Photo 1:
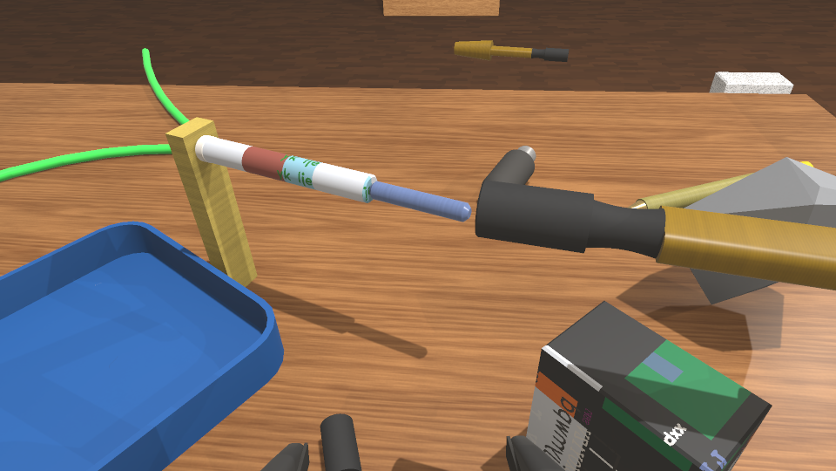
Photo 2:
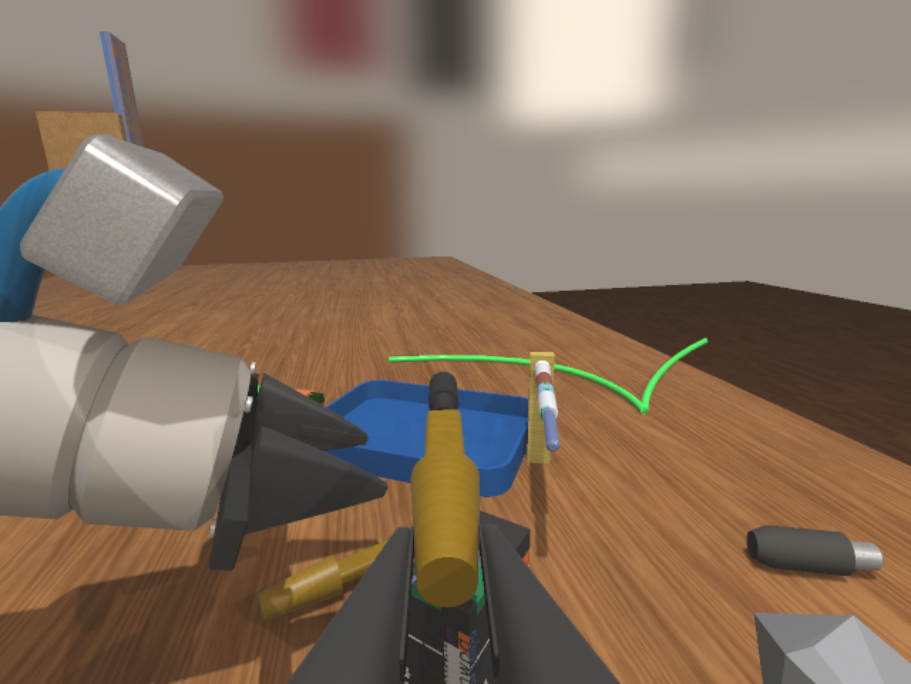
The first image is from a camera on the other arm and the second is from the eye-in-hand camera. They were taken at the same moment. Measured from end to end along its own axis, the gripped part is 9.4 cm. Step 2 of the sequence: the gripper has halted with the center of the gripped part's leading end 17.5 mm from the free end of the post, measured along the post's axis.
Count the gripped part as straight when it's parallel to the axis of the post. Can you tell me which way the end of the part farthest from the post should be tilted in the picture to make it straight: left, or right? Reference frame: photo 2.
Left

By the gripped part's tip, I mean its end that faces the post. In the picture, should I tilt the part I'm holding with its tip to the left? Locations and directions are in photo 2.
No

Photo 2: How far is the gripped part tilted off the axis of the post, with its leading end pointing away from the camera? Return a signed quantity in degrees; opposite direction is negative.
+1

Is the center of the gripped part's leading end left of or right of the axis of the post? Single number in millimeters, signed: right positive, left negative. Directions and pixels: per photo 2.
-44

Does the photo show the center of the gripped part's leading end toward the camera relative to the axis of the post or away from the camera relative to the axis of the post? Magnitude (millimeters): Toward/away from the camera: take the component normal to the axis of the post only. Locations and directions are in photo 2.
Toward, 30 mm

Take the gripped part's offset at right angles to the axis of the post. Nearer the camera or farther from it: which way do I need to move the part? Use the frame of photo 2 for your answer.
Farther from it.

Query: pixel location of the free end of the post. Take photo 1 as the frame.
[469, 213]

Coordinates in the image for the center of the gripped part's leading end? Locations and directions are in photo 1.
[480, 208]

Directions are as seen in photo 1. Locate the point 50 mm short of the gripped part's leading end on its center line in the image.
[804, 254]

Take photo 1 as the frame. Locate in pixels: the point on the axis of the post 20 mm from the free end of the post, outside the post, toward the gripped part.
[539, 230]

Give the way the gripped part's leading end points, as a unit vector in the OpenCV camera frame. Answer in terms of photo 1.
[-0.96, -0.15, 0.24]

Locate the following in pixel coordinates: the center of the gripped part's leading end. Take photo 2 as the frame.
[443, 384]

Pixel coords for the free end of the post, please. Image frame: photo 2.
[553, 447]

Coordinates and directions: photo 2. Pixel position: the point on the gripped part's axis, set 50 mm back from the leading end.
[444, 452]

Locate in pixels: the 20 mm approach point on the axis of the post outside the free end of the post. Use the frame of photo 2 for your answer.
[556, 473]

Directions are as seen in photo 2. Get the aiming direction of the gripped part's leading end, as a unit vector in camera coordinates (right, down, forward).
[-0.03, -0.27, 0.96]

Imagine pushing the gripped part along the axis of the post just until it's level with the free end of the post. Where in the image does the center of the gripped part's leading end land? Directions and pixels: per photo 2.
[450, 368]

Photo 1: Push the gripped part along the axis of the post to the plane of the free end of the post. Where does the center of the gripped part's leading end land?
[392, 187]
